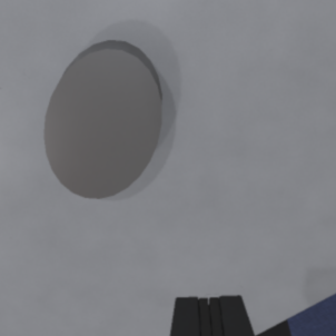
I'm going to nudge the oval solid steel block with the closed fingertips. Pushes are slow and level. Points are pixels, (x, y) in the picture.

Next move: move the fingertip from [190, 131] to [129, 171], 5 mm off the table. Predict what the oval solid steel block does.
It slides, and turns clockwise by about 30° (seen from above).
